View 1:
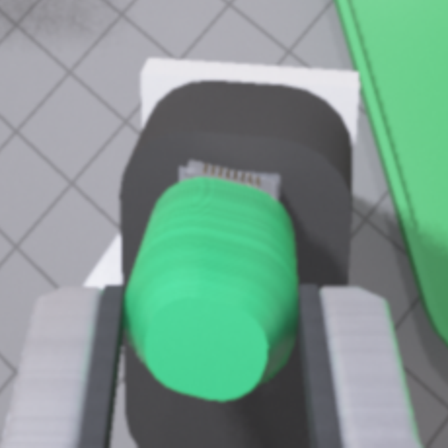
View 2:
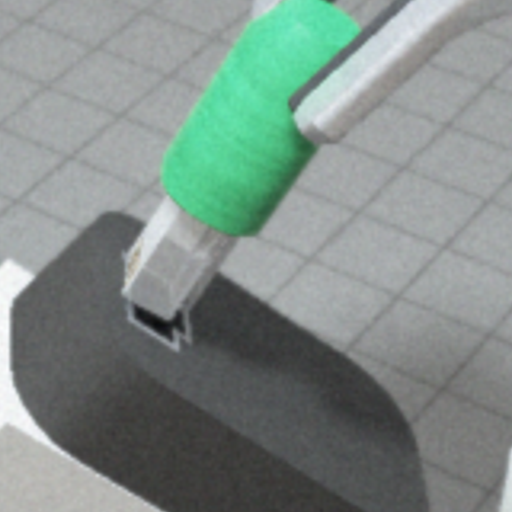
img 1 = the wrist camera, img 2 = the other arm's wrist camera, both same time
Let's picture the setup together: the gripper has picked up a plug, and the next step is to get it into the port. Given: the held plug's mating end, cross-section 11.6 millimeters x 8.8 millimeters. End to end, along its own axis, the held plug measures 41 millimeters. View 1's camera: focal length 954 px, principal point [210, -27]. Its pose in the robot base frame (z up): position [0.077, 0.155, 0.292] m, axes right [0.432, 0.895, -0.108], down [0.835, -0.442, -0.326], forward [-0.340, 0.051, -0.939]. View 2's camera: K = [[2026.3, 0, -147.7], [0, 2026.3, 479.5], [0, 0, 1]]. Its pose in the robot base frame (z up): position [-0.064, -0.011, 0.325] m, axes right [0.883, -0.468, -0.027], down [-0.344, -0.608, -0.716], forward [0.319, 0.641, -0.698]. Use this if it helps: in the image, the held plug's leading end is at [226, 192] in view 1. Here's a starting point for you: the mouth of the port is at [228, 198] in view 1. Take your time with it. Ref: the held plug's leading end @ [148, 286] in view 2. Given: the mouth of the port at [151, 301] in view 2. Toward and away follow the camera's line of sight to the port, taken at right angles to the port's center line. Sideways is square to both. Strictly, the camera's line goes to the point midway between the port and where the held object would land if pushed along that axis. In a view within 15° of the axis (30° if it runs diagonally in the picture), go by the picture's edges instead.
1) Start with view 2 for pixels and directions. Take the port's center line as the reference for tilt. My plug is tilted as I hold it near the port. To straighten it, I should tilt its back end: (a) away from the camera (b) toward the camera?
a

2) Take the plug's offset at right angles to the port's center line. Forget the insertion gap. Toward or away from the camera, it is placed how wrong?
Too much toward the camera

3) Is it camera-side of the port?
Yes.
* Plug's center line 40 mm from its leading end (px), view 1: [206, 345]
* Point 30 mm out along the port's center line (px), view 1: [192, 351]
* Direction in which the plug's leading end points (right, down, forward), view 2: [-0.41, 0.69, 0.60]
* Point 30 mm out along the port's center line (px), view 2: [322, 147]

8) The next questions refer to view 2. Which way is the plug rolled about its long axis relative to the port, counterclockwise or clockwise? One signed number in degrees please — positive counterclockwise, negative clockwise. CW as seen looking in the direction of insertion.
-11
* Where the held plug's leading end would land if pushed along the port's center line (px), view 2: [139, 294]
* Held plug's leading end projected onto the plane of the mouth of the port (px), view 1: [228, 186]
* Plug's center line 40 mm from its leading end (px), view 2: [324, 26]

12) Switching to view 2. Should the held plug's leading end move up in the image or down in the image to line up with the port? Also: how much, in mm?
Down, 1.6 mm

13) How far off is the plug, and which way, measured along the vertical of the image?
1.6 mm toward the top
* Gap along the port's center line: 1.6 mm

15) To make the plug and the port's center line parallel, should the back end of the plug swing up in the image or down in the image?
Down

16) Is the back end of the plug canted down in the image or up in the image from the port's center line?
Up

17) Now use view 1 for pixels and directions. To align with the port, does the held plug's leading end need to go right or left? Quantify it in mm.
Right, 0.4 mm
